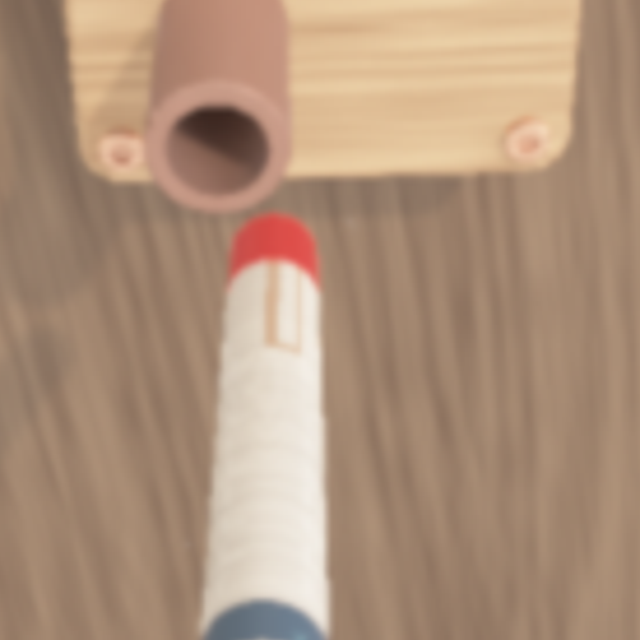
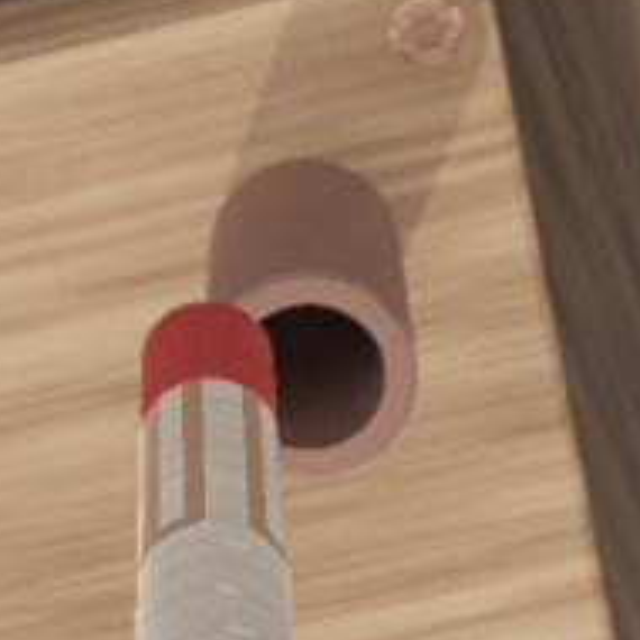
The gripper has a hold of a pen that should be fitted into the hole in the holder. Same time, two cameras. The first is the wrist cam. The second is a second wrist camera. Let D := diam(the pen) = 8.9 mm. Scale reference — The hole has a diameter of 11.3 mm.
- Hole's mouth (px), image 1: (217, 150)
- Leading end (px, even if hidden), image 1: (273, 249)
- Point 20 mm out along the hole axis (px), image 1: (212, 252)
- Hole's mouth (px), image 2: (308, 377)
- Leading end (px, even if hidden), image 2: (206, 353)
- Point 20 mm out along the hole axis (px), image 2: (311, 482)
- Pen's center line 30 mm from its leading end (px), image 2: (213, 586)
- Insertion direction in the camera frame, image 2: [0.01, -0.42, 0.91]
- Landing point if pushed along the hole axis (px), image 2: (210, 309)
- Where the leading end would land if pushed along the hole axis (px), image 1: (273, 202)
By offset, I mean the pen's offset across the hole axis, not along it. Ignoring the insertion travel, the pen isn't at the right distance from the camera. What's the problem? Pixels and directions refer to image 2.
It's too close to the camera.
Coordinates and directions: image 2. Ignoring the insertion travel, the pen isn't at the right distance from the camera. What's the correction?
Move it farther from the camera.
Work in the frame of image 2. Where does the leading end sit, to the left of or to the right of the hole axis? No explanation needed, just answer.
Left
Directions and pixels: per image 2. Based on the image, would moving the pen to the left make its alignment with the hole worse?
Yes
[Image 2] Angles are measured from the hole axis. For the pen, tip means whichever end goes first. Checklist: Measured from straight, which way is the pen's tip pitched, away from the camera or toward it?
The tip is pitched 7° toward the camera.
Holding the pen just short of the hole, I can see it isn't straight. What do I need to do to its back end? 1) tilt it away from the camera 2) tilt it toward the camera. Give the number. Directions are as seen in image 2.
2
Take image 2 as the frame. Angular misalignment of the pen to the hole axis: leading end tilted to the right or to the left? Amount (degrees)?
Left, 2 degrees
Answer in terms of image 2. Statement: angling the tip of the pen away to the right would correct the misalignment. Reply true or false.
true
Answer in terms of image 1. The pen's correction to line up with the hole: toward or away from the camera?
Toward
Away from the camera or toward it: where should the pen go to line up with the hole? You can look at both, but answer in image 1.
Toward it
